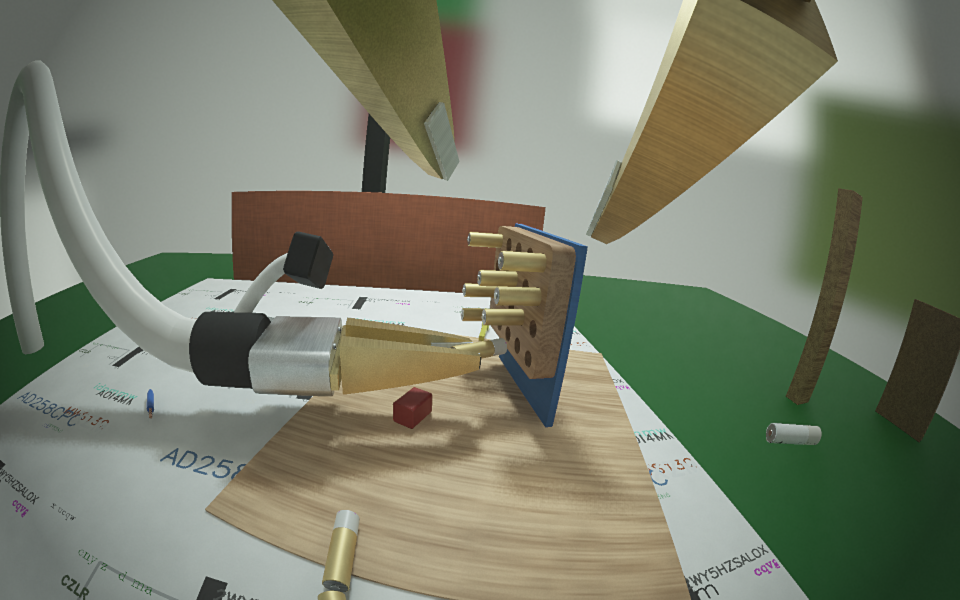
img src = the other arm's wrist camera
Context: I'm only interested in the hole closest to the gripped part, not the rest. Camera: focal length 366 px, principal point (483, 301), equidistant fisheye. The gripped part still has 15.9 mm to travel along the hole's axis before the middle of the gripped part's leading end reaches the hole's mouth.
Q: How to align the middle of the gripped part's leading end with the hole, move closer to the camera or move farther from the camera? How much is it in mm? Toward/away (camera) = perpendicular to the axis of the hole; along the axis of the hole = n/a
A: Hard to tell from this view: probably between 3.0 mm closer and 8.0 mm farther. A closer look or another angle would help.

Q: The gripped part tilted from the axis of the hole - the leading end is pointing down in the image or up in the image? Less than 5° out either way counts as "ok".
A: Up

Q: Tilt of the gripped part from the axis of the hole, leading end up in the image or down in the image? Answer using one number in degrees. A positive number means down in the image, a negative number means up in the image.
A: -7.8

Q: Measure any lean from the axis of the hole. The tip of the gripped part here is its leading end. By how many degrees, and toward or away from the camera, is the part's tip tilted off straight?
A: 19.9 degrees, away from the camera.

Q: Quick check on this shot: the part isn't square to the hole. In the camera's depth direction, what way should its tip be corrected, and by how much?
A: Toward the camera, 19.9°

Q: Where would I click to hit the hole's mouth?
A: (517, 345)

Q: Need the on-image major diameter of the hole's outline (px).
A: 16

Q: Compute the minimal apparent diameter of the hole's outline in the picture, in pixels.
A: 6

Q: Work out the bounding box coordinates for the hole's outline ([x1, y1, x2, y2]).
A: [514, 337, 520, 353]

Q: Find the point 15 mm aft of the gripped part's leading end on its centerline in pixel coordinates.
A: (488, 348)

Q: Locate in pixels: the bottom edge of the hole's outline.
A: (517, 353)

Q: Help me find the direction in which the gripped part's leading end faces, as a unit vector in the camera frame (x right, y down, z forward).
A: [0.80, -0.08, 0.59]

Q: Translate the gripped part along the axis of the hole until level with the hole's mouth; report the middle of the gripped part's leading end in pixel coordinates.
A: (519, 345)

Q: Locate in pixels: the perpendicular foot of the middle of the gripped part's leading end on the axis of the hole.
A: (500, 346)
